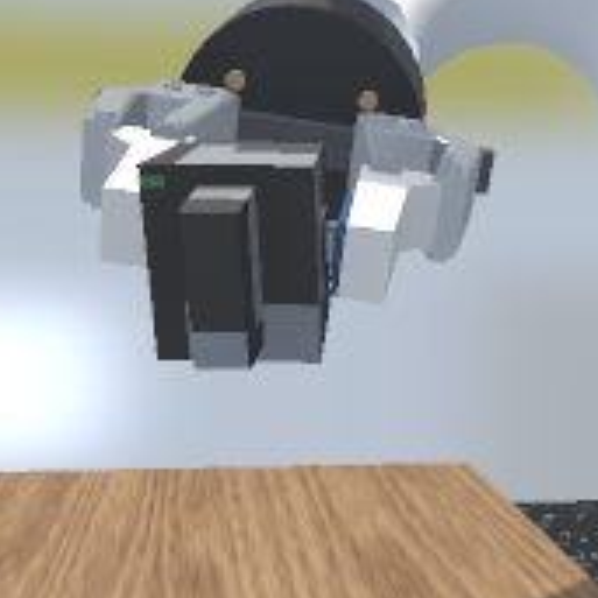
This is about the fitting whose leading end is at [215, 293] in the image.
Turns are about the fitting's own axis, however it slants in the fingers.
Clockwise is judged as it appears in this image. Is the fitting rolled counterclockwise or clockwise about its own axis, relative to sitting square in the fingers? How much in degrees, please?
9.1° counterclockwise
